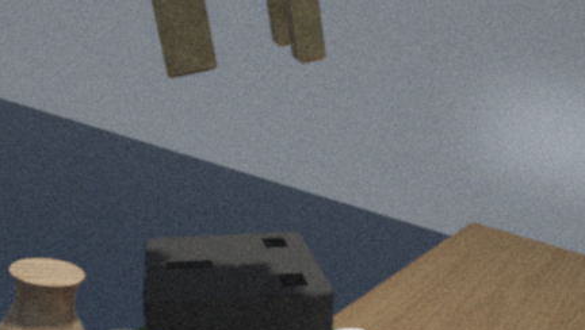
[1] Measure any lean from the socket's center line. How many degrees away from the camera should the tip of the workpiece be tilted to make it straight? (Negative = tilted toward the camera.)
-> -4°
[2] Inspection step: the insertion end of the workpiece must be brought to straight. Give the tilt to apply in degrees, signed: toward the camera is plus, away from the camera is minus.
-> 4°
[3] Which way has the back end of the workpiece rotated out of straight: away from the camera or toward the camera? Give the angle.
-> Toward the camera, 4°
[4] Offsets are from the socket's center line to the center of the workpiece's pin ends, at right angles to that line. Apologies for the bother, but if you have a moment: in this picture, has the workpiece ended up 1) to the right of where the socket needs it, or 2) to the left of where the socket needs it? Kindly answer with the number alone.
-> 1
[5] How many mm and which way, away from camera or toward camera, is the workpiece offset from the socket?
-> 3.1 mm toward the camera.
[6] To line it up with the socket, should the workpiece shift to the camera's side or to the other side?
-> the other side
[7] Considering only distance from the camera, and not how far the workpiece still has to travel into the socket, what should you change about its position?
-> Move it farther from the camera
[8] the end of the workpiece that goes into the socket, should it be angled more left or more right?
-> left
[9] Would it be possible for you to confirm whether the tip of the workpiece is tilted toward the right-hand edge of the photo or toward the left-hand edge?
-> It is tilted toward the right-hand edge.
